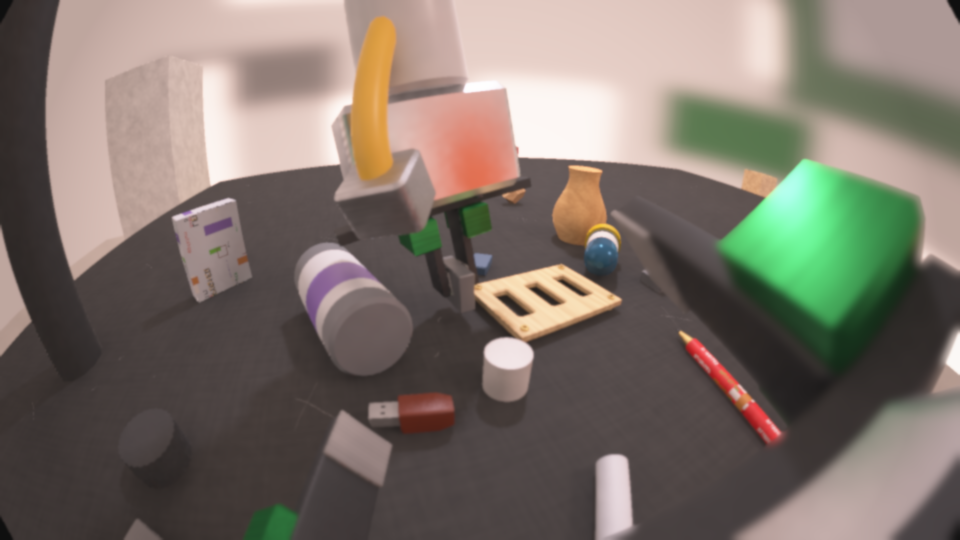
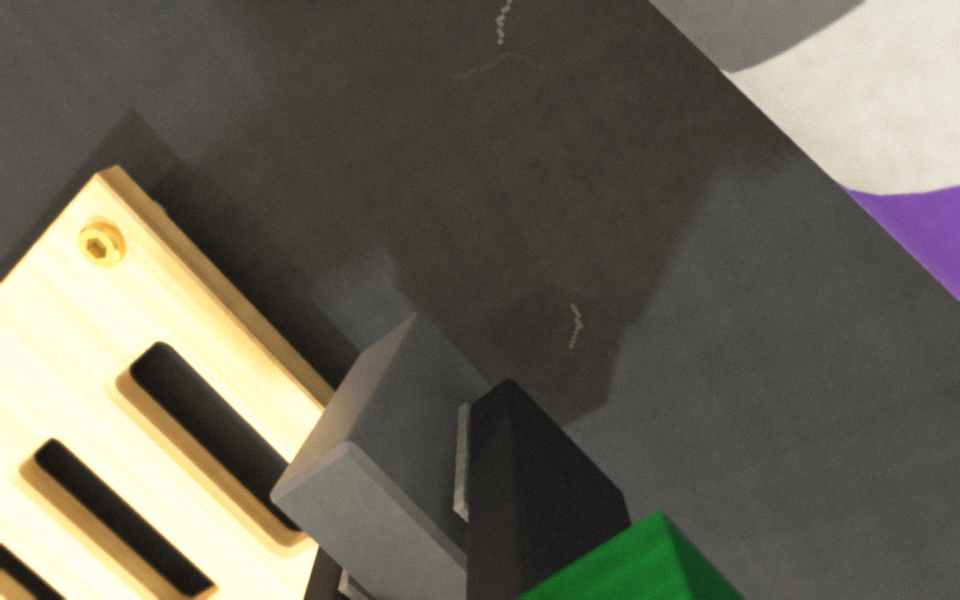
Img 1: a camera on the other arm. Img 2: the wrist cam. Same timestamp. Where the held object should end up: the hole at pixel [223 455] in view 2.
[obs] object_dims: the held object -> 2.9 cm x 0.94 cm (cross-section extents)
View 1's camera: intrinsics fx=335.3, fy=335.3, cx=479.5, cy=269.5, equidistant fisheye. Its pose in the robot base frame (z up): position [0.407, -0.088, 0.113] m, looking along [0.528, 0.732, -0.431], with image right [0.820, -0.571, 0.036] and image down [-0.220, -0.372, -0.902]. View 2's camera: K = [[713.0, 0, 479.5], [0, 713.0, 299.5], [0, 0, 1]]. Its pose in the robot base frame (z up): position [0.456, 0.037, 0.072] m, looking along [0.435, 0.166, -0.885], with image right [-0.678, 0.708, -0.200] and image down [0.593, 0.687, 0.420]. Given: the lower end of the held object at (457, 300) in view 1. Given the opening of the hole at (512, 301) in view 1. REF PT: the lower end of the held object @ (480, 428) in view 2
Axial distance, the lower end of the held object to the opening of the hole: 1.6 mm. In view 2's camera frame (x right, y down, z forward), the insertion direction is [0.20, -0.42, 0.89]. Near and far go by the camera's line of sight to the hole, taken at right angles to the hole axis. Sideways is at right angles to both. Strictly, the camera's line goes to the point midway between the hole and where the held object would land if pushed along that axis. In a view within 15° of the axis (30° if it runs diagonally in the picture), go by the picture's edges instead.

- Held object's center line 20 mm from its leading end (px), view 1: (455, 270)
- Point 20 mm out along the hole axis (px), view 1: (515, 272)
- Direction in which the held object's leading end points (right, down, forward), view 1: [0.01, 0.90, 0.44]
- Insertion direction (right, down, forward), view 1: [-0.04, 0.90, 0.43]
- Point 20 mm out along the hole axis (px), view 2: (117, 579)
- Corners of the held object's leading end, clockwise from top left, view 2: (366, 355), (421, 314), (589, 499), (532, 530)
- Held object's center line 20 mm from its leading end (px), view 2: (442, 568)
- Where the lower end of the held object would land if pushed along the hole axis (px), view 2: (483, 420)
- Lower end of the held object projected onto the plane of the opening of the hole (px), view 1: (457, 302)

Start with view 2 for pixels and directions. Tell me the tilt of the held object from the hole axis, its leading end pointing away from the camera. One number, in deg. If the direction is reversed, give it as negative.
2

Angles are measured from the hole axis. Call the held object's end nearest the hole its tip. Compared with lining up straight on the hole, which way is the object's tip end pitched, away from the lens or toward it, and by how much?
Away from the lens, 2°

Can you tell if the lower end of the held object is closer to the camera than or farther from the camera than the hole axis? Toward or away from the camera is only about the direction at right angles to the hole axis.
Closer

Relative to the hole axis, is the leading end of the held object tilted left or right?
Left

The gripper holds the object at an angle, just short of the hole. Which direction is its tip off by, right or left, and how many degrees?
Left, 2 degrees

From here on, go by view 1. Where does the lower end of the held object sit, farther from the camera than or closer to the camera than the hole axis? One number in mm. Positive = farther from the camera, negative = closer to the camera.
-4

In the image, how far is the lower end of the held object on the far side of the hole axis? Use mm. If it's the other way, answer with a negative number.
-4

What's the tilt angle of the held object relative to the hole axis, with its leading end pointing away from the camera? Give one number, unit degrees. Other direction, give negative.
1
